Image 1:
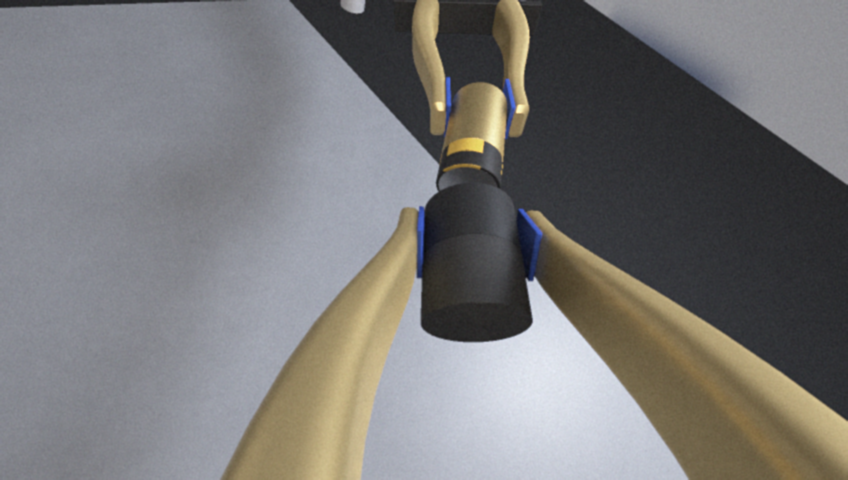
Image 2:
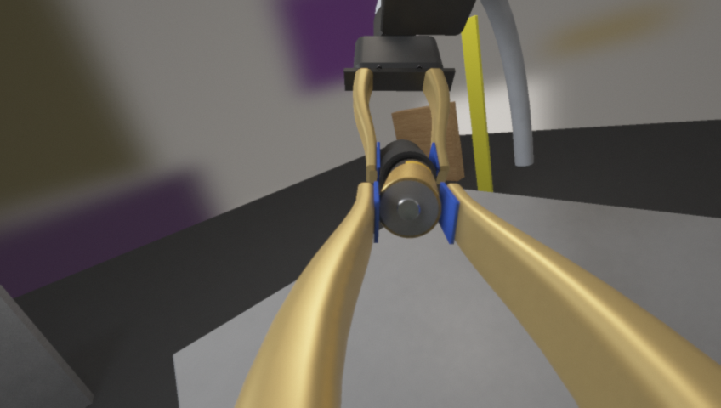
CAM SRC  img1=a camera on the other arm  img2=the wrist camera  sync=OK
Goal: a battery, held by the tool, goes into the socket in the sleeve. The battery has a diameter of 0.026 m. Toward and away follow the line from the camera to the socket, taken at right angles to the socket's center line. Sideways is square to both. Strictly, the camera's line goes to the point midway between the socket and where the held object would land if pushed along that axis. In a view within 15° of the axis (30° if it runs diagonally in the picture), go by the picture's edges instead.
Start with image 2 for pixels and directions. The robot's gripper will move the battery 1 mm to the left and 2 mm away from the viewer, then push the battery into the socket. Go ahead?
Not yet. Swing the battery's rear end 6° to the right and 8° away from the viewer, pivoting on its tip. Then make that move, and push it straight in.
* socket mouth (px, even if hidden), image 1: [468, 214]
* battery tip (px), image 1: [467, 187]
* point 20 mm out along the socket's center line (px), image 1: [465, 177]
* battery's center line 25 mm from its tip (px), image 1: [473, 144]
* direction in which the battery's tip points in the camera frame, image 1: [-0.18, 0.85, -0.50]
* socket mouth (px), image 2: [408, 179]
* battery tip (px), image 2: [410, 181]
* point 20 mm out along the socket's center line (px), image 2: [412, 190]
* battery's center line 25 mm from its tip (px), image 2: [409, 193]
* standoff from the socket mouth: 12 mm
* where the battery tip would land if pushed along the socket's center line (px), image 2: [408, 176]
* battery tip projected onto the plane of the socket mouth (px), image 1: [469, 210]
